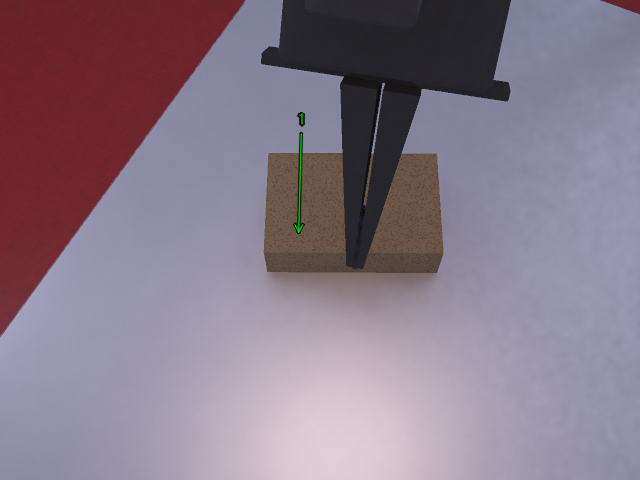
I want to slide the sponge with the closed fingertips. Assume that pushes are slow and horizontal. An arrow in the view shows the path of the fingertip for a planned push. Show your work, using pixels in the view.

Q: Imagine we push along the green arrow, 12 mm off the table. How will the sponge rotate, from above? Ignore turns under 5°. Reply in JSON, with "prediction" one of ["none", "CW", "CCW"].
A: Center of mass: [352, 212]
Path: [301, 133] to [298, 232]
Looking along the push, its line passes 33 mm right of the center of mass.
Pushing on the right turns it counterclockwise.
Answer: {"prediction": "CCW"}
